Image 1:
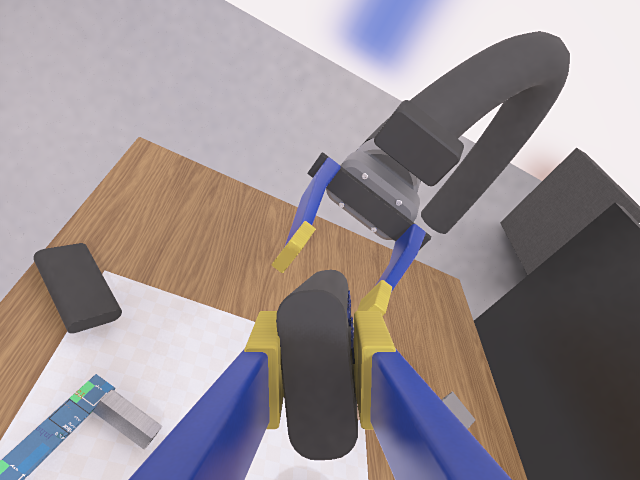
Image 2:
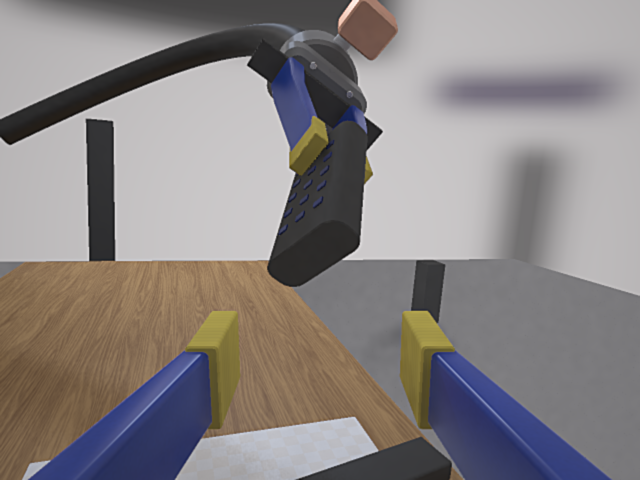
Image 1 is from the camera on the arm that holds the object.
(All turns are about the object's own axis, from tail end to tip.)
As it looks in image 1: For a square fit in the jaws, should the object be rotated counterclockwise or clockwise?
clockwise
